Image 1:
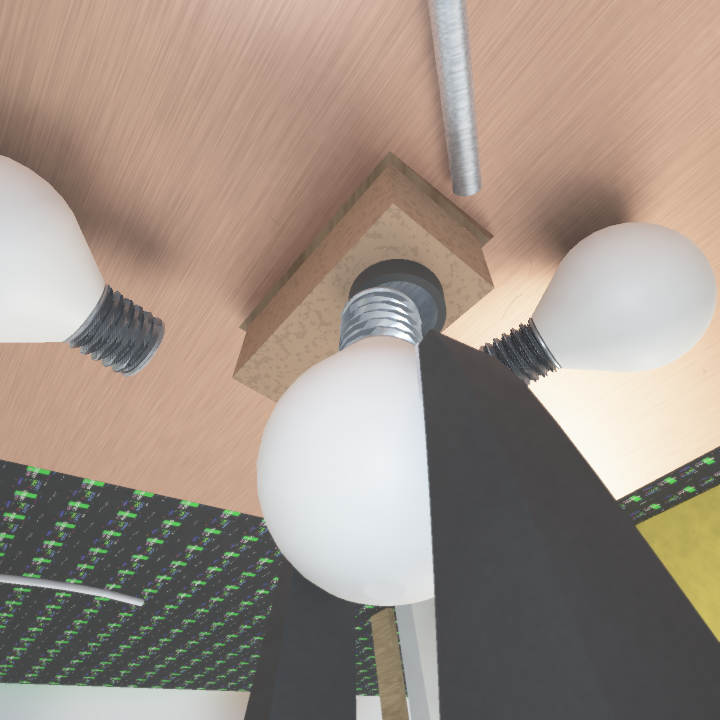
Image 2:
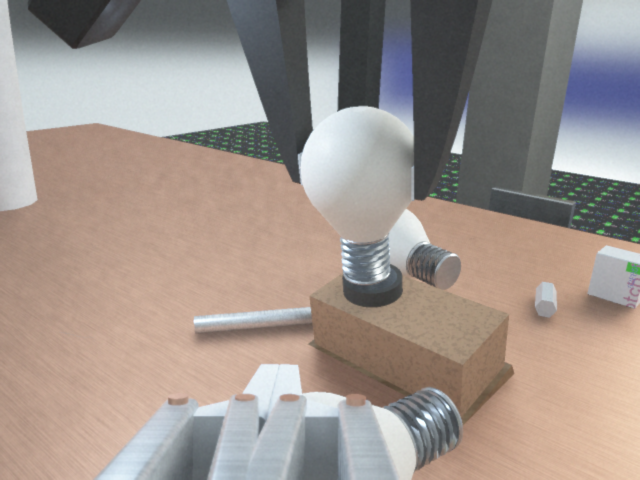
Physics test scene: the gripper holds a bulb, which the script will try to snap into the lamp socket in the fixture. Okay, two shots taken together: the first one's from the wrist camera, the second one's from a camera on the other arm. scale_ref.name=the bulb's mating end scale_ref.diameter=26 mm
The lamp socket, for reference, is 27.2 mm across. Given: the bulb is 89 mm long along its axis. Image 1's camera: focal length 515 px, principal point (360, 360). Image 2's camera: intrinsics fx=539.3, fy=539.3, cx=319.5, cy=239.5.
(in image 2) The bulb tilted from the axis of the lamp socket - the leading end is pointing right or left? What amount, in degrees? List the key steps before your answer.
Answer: Leading end at (366, 273)
50 mm back along its center line: (361, 187)
If it were straight, that would be at (361, 187)
The difference has a component of 0.0 px right
At about 2.04 px/mm, that's 0.0 / 2.04 = 0.0 mm
Its tail end leans asin(0.0 / 50) = 0° that way
=> 0 degrees

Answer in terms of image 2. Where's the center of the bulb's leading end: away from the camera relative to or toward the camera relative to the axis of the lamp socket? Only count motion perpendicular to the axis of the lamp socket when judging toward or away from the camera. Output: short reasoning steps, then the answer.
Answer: Image 2: leading end at (366, 273), lamp socket at (372, 276)
Image 1: leading end at (380, 318), lamp socket at (396, 316)
Let g be the gap along the axis, d the offset away from image 2's camera, and s the offset to the right in image 2
s ≈ -3.0 mm
In image 2 it looks 1.9 mm out along the axis: 0.84 g + 0.54 d = 1.9
In image 1 it looks -5.3 mm across the axis (right is positive): 0.99 d - 0.11 s = -5.3
Solving: g = 5.9 mm, d = -5.7 mm
=> toward
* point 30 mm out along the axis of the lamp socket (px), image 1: (400, 376)
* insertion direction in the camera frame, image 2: [0.09, 0.88, 0.47]
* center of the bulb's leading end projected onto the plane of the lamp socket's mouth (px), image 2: (366, 282)
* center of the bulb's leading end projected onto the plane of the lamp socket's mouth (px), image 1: (380, 308)

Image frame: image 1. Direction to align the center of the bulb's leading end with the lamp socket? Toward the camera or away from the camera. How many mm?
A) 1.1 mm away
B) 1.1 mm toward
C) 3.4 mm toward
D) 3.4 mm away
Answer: D
